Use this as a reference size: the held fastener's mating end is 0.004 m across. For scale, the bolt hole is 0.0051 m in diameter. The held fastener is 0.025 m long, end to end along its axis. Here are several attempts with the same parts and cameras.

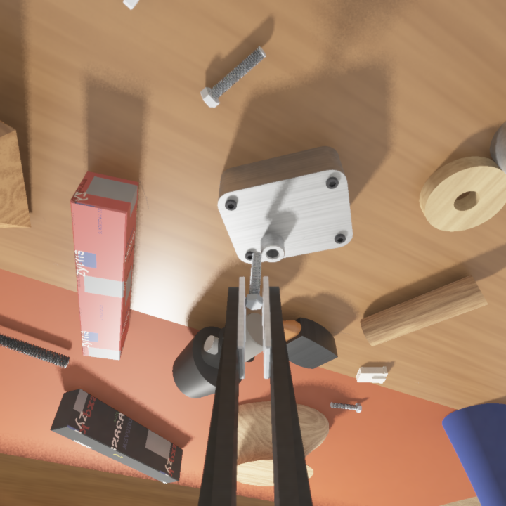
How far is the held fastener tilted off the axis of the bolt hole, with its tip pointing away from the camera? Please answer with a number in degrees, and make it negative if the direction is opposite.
-4
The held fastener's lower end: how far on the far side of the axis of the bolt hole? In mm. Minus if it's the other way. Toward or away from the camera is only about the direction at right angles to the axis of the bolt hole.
-1
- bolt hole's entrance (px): (272, 254)
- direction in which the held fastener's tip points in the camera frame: [0.06, -0.74, 0.67]

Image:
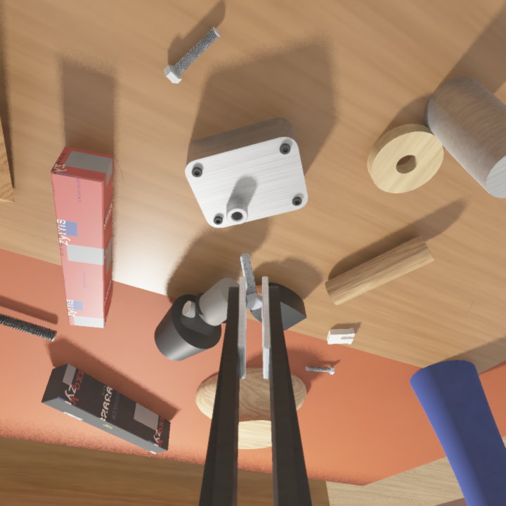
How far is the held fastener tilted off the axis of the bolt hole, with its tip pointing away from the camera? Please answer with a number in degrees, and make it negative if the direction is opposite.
0
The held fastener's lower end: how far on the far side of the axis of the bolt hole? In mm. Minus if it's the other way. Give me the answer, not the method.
0
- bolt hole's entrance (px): (237, 216)
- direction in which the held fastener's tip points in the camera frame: [-0.15, -0.70, 0.70]

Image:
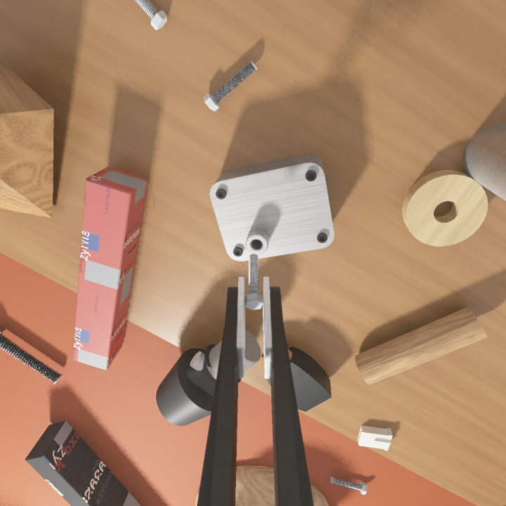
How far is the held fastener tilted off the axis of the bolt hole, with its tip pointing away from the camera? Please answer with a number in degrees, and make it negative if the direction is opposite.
-15
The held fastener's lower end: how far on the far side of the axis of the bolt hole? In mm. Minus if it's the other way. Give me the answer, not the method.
0
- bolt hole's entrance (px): (256, 244)
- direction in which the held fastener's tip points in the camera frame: [0.00, -0.69, 0.72]

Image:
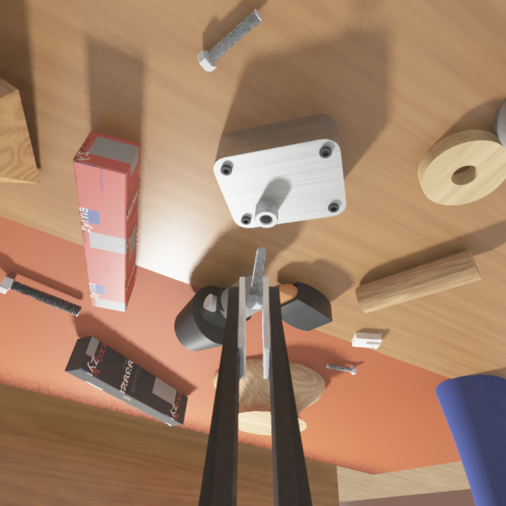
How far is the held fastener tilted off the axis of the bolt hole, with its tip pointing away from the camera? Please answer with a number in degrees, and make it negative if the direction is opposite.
-6
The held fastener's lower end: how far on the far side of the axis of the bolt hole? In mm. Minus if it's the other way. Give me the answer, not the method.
3
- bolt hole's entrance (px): (266, 220)
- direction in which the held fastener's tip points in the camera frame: [0.14, -0.82, 0.56]

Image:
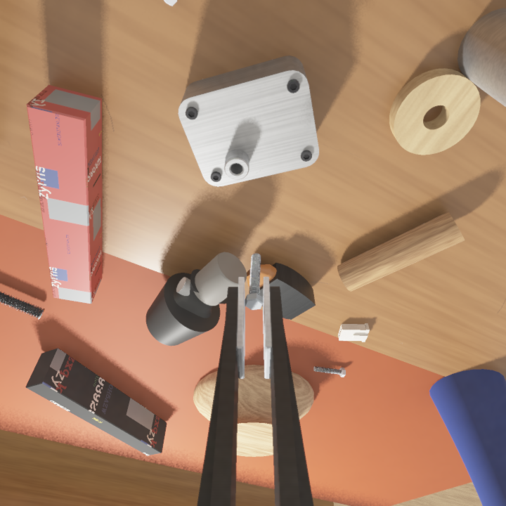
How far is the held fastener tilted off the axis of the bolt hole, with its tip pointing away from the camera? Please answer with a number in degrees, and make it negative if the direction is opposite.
-2
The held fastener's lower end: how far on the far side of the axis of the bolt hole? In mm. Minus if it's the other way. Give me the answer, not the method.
28
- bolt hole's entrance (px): (236, 169)
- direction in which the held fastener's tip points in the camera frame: [0.04, -0.70, 0.71]

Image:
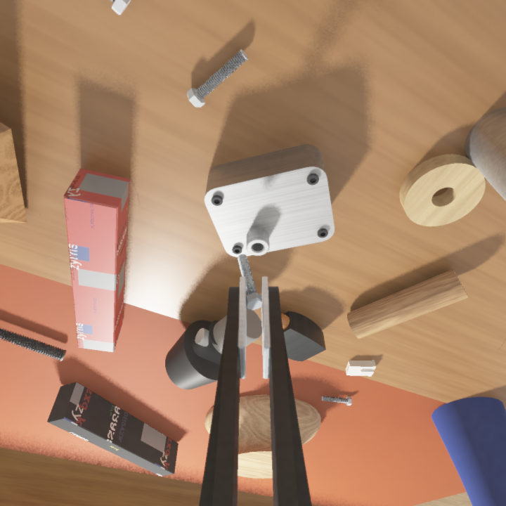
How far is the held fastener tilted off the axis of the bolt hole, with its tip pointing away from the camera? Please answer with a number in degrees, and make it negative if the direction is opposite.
0
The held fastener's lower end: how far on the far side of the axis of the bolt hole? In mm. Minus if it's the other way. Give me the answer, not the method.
-2
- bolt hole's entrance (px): (257, 247)
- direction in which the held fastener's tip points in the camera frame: [-0.20, -0.68, 0.70]

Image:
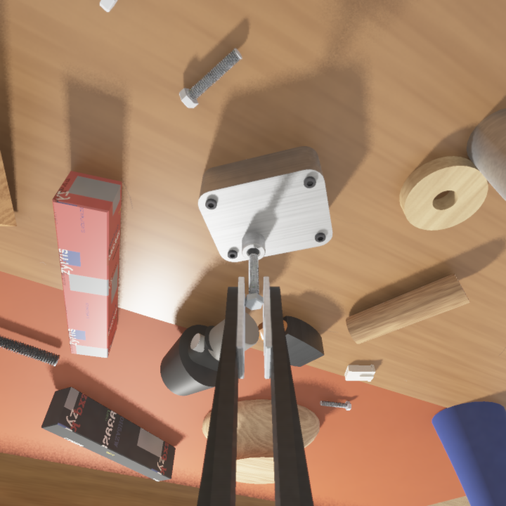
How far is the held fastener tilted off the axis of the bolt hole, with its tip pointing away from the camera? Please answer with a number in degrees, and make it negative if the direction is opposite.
0
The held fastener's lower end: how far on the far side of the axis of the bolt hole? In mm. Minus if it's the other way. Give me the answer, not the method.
0
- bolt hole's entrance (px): (253, 252)
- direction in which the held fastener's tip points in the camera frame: [0.00, -0.69, 0.72]

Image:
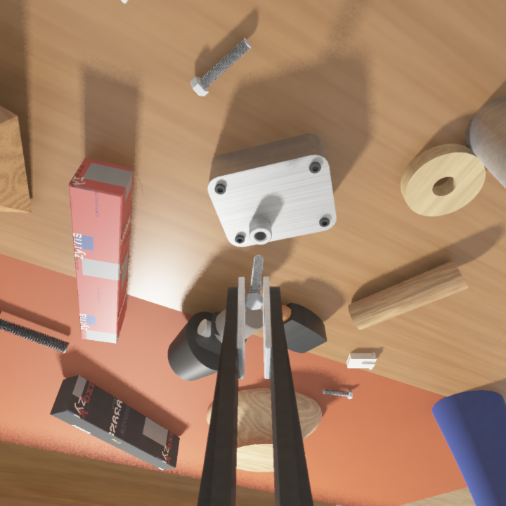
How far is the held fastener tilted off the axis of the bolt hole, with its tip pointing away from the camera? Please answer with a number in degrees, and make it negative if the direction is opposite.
2
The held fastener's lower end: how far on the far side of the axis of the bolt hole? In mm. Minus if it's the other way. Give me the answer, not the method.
1
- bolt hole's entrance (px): (260, 236)
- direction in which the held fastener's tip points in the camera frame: [0.09, -0.66, 0.75]
